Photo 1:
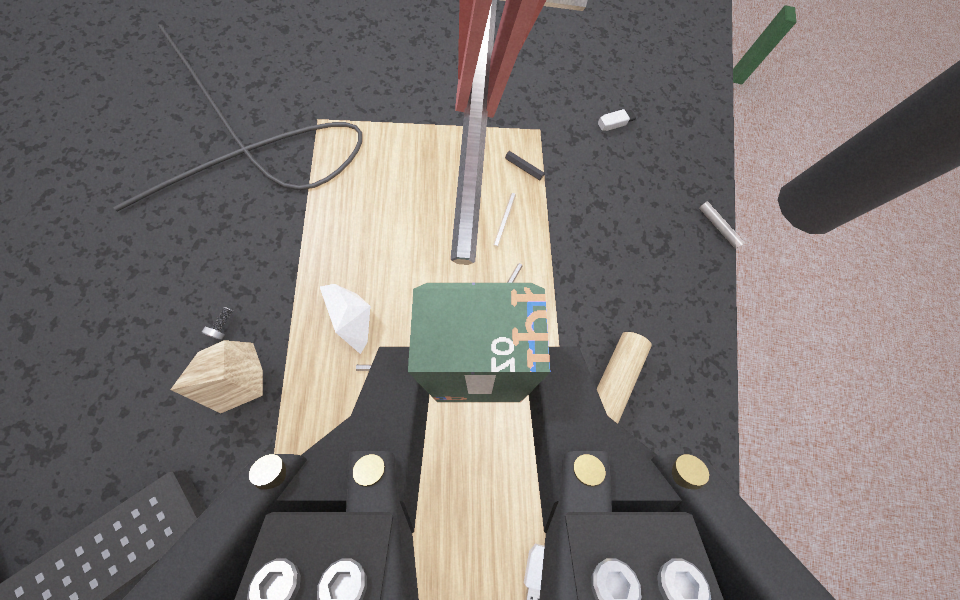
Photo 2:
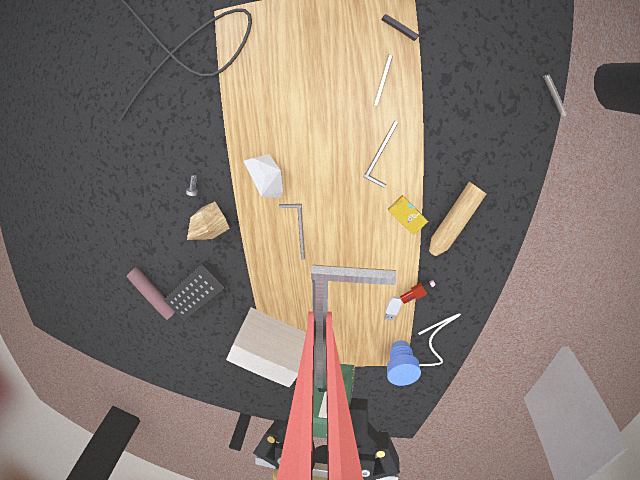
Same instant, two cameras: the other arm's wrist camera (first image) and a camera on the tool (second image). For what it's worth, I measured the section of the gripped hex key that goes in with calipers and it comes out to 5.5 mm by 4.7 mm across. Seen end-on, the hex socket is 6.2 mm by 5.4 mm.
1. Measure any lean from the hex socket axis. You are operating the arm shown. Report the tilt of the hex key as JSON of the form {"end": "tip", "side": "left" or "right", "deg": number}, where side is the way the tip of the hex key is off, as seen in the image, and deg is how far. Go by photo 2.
{"end": "tip", "side": "left", "deg": 1.9}
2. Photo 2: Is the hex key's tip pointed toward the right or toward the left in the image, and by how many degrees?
Toward the left, 1.9°
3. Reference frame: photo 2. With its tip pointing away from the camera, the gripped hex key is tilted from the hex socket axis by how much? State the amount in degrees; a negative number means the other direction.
+11.1
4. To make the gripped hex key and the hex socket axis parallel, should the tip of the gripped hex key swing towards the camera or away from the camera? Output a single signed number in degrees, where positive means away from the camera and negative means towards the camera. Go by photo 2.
-11.1
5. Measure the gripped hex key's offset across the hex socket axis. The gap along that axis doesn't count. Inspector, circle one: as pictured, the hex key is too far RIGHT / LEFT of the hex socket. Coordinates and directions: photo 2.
Left
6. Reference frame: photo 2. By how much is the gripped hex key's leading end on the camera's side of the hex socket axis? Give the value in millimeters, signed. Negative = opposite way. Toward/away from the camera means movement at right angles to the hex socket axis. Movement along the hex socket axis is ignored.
+6
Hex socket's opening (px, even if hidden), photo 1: [462, 318]
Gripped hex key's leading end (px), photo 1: [462, 262]
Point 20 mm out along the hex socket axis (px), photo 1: [463, 240]
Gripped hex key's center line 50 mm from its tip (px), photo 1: [480, 62]
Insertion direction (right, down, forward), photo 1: [0.00, 0.94, -0.35]
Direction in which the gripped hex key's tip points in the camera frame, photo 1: [-0.08, 0.98, -0.17]
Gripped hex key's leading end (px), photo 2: [320, 384]
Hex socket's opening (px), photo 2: [322, 388]
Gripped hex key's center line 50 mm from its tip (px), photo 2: [320, 317]
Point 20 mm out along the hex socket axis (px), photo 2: [321, 362]
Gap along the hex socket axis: 11 mm
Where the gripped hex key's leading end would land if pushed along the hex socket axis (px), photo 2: [320, 397]
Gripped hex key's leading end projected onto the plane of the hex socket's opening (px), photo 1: [462, 308]
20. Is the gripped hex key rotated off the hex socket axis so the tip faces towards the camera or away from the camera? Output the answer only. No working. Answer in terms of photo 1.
Away
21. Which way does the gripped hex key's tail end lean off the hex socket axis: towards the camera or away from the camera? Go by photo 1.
Towards
